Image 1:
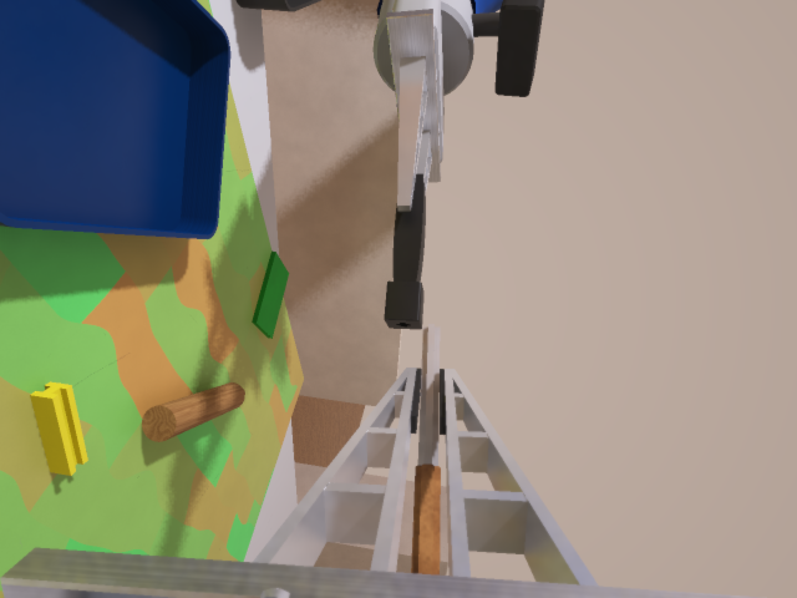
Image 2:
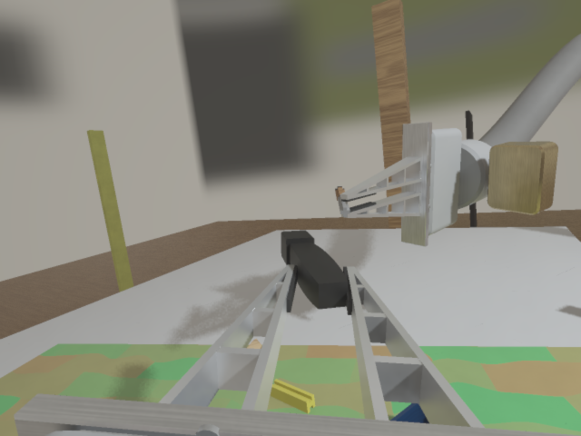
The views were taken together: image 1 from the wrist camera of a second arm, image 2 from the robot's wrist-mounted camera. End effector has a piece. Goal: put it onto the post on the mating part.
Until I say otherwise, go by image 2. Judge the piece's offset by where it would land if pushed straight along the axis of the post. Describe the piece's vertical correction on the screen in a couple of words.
Move it up

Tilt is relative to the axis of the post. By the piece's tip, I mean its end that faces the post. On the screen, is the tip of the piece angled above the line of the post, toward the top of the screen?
No

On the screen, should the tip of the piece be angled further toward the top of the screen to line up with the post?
Yes

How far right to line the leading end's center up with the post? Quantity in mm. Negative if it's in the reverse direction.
30.1

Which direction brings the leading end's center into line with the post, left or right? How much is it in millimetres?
Right, 30.1 mm

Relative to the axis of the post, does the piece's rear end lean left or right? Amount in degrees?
Right, 16.9°

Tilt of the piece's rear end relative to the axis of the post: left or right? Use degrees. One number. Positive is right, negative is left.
16.9

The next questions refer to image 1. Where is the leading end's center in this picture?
[403, 324]

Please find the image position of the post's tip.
[431, 328]

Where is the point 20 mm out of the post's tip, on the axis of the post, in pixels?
[432, 283]

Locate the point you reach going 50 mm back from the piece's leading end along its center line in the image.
[410, 222]

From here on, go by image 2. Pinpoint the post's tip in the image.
[345, 212]

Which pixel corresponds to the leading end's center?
[293, 243]

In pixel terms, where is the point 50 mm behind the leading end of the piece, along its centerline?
[316, 273]

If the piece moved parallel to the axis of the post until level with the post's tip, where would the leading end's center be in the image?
[296, 233]

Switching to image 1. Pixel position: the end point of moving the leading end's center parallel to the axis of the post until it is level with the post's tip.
[400, 366]

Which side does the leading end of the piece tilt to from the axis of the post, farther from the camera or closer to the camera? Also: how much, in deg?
Farther, 17.1°

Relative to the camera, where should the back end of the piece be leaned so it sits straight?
Away from the camera

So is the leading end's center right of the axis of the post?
No
